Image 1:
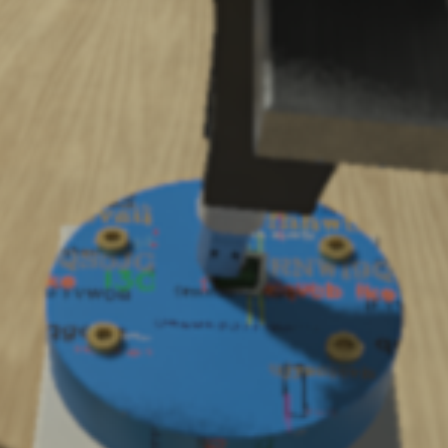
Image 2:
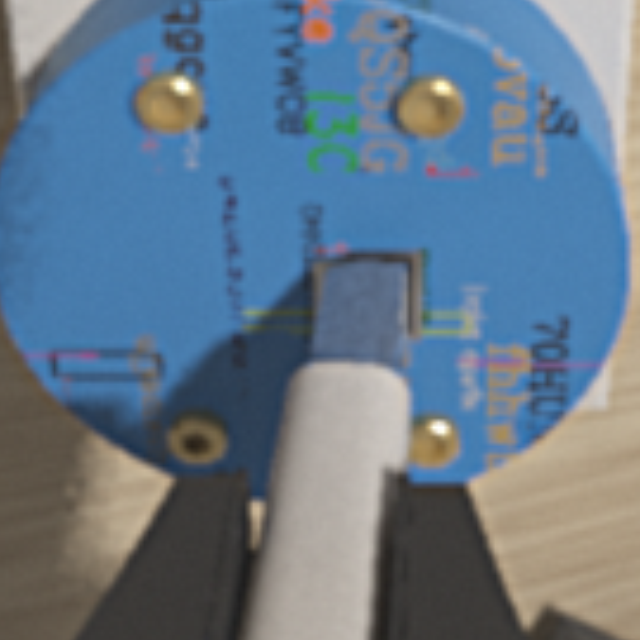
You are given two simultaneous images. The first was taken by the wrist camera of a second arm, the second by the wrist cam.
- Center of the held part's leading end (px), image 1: (220,260)
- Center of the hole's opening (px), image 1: (236,272)
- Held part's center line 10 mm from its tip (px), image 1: (229,220)
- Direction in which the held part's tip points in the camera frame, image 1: [-0.05, 0.60, 0.80]
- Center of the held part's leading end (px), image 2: (368,290)
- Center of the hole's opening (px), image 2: (368,296)
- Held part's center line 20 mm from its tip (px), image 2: (337,490)
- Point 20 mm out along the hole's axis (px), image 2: (352,476)
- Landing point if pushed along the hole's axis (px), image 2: (369,270)
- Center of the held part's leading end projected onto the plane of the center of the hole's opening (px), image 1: (219,270)

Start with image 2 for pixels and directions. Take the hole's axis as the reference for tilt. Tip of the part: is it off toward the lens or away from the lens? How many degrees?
Toward the lens, 5°

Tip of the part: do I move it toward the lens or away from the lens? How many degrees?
Away from the lens, 5°

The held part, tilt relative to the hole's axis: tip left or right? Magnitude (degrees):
Right, 3°

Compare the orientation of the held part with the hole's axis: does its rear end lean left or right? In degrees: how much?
Left, 3°

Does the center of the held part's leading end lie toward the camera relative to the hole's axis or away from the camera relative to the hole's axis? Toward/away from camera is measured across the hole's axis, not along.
Toward

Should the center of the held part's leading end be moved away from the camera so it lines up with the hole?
Yes
